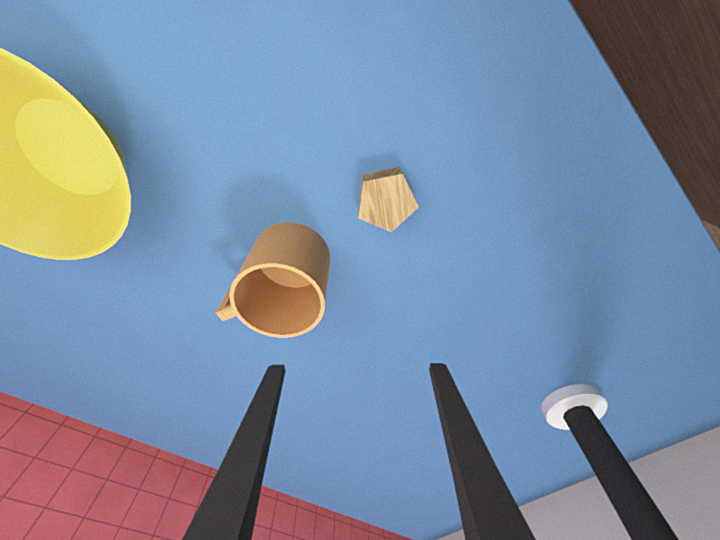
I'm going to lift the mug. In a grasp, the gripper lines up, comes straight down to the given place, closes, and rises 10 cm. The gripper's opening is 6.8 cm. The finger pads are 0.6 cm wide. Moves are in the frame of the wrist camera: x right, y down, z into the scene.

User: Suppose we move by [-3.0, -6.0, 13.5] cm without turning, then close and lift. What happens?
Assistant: A finger hits the mug on the way in.

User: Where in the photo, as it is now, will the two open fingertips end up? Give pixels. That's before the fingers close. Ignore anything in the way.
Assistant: [286, 253] and [363, 253]

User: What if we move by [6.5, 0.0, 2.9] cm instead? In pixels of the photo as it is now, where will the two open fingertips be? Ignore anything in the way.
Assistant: [412, 351] and [533, 350]

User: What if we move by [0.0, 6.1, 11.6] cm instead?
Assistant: [317, 398] and [399, 397]

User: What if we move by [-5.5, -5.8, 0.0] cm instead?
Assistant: [167, 244] and [312, 243]

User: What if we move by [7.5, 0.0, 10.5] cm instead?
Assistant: [410, 327] and [496, 327]

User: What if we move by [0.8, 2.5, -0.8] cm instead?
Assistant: [298, 429] and [451, 427]

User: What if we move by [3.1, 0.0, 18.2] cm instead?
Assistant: [355, 314] and [421, 313]

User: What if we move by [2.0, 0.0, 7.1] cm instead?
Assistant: [337, 336] and [436, 335]

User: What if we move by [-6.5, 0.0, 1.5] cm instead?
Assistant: [165, 358] and [297, 357]
